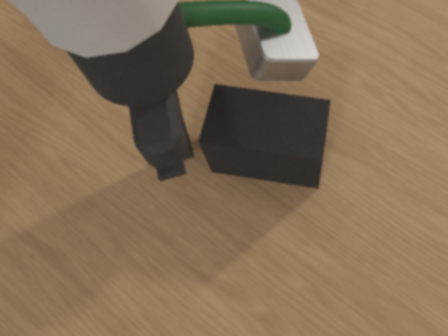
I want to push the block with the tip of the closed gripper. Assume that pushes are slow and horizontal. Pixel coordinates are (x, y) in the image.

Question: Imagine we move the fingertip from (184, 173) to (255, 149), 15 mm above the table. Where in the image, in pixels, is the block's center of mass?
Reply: (268, 137)

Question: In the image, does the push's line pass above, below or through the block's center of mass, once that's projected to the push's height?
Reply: Through it

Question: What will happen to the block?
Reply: It slides along with almost no turn.
